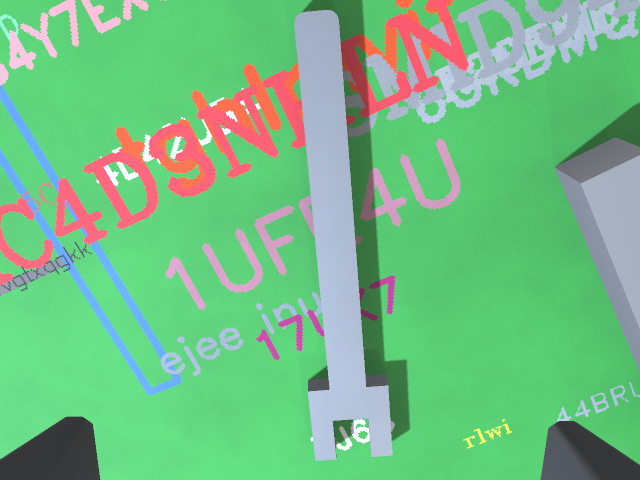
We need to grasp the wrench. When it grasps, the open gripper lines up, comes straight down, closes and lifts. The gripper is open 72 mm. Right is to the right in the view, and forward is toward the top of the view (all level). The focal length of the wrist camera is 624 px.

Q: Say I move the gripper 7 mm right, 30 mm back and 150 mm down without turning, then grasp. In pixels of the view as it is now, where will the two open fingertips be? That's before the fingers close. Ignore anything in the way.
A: (250, 273) and (428, 275)

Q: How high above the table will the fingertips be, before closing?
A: 3 mm

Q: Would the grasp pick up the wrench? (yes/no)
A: yes

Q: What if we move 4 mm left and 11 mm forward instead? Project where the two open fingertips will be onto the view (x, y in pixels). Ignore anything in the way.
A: (65, 399) and (527, 403)

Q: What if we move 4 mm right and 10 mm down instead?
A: (139, 419) and (547, 423)
